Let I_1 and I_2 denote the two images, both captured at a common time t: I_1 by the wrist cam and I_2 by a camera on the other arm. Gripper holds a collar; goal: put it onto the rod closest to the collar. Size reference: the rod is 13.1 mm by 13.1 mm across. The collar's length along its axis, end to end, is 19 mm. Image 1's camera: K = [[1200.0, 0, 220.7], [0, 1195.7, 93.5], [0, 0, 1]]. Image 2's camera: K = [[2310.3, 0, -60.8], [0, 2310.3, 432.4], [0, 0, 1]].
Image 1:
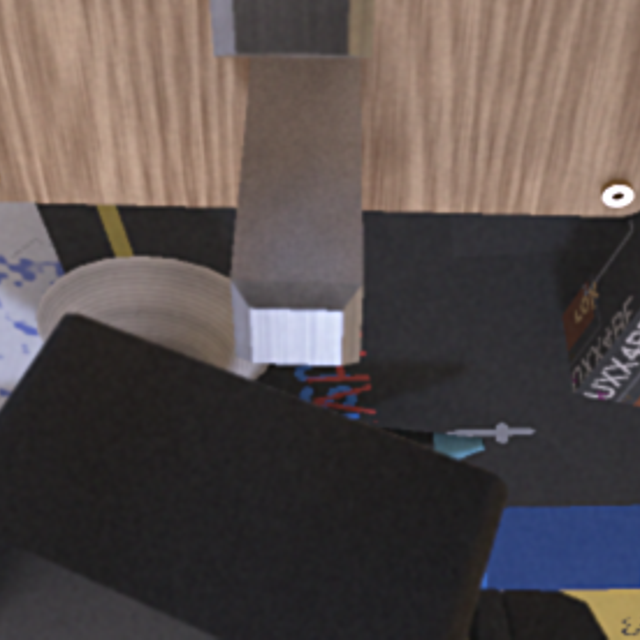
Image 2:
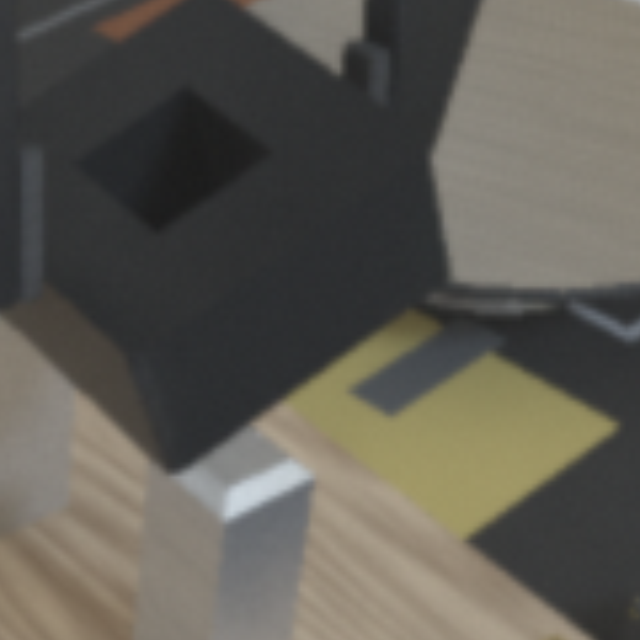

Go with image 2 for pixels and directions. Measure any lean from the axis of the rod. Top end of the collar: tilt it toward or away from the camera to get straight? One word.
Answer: away

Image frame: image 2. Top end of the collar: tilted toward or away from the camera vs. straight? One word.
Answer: toward

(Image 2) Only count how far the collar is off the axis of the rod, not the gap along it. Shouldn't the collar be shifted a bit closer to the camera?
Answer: Yes

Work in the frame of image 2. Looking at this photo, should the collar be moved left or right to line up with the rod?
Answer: It should be moved right.

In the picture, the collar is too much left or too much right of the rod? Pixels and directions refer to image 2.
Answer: Too much left

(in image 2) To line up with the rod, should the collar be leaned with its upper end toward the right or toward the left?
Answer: Its upper end should be leaned toward the right.

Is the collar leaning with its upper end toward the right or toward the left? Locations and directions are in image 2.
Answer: Its upper end is leaning toward the left.

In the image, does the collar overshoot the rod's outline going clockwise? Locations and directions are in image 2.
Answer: Yes.
